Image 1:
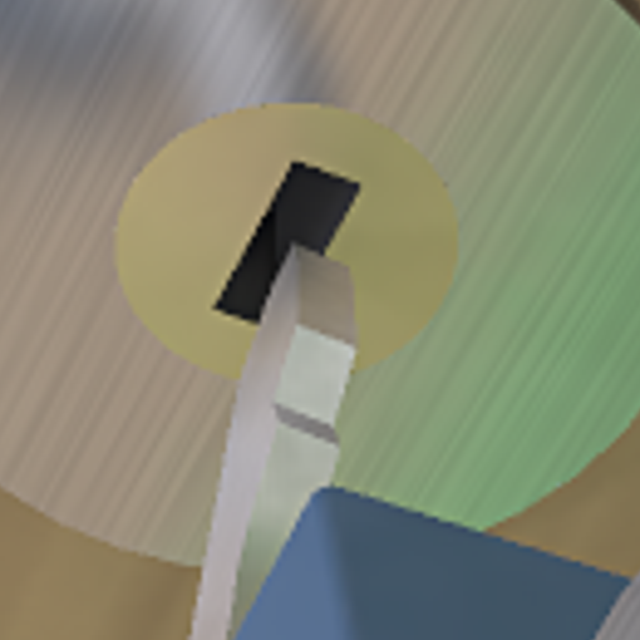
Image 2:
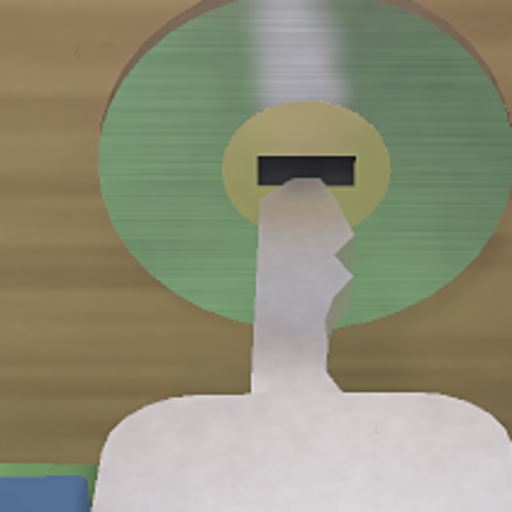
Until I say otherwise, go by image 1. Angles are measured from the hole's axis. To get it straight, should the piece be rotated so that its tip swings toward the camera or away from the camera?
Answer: Toward the camera
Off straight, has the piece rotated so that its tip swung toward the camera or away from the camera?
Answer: Away from the camera
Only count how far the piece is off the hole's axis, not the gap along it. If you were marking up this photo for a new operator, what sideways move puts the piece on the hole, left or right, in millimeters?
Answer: Left, 1 mm
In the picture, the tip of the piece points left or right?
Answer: right
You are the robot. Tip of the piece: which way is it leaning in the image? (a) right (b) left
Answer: a
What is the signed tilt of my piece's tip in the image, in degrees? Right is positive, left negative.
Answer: 7.3°
